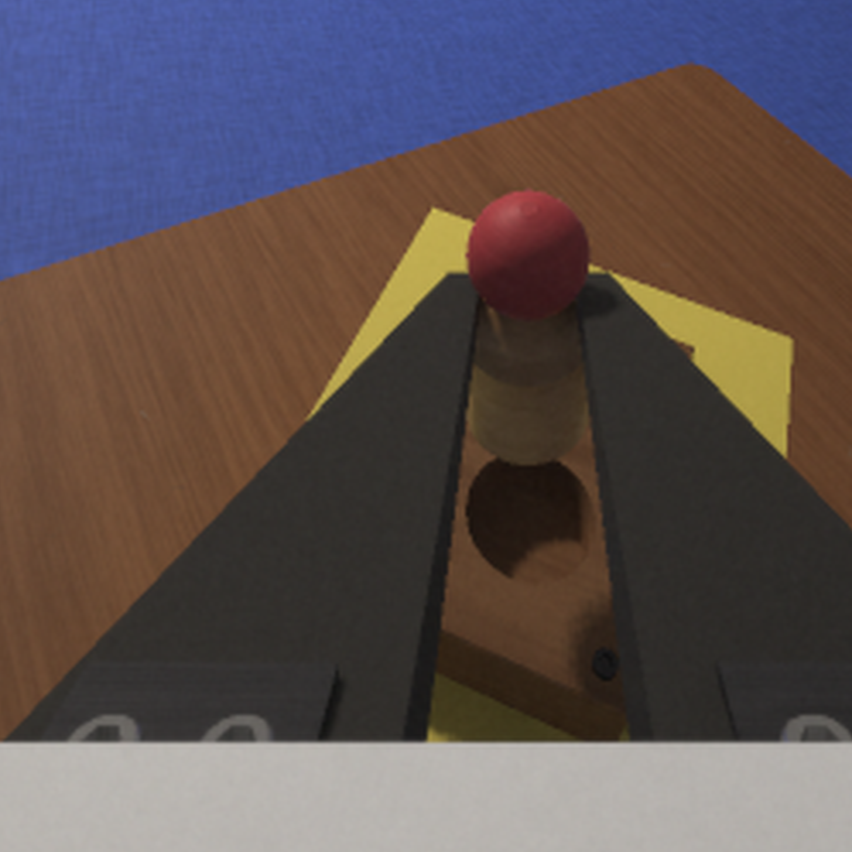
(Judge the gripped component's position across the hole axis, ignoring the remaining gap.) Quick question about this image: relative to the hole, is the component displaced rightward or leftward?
It's displaced leftward.
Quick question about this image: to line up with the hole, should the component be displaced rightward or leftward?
It should be displaced rightward.
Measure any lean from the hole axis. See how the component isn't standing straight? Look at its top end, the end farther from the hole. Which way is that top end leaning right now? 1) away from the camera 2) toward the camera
2
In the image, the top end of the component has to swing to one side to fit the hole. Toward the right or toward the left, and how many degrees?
Toward the right, 10°
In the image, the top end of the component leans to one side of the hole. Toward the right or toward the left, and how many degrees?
Toward the left, 10°
